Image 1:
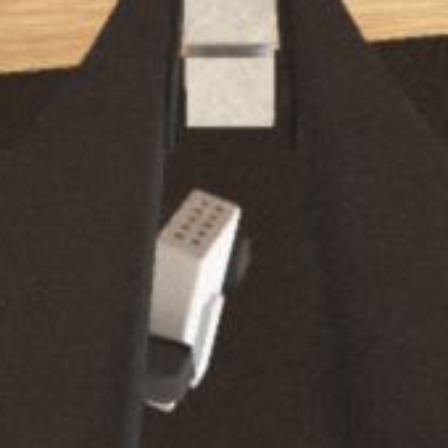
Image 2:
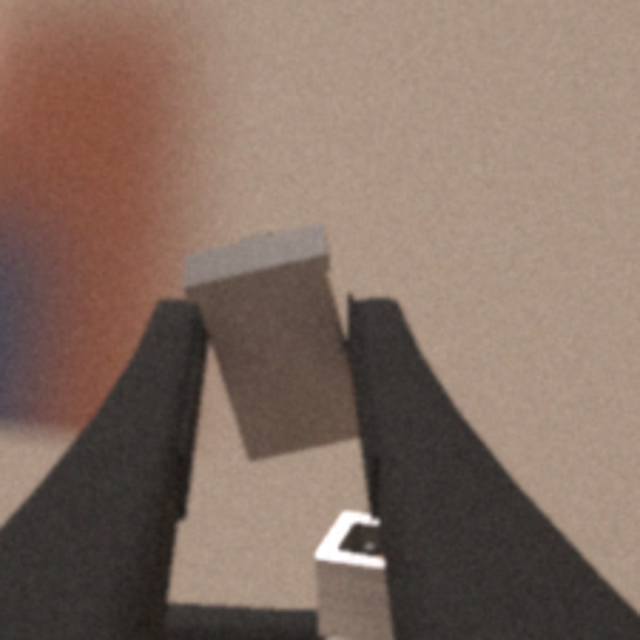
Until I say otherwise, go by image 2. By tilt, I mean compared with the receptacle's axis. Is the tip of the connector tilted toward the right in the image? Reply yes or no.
yes
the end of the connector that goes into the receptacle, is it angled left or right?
right
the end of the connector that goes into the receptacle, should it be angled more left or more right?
left
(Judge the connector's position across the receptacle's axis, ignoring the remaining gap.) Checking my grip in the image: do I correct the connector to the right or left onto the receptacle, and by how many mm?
Right, 10 mm
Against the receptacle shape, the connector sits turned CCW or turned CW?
CCW
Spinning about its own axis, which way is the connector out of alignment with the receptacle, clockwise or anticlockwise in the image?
It's out anticlockwise.
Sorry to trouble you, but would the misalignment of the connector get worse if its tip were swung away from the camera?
Yes
